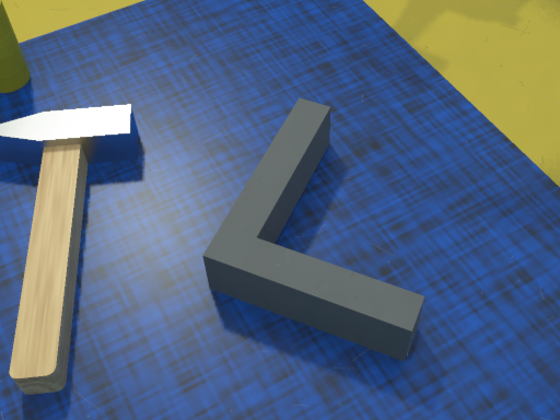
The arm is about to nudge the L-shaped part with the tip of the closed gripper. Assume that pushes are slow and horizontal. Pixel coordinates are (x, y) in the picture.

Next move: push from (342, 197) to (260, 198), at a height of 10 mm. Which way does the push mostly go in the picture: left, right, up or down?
left

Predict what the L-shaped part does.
It slides, and turns counterclockwise by about 20° (seen from above).
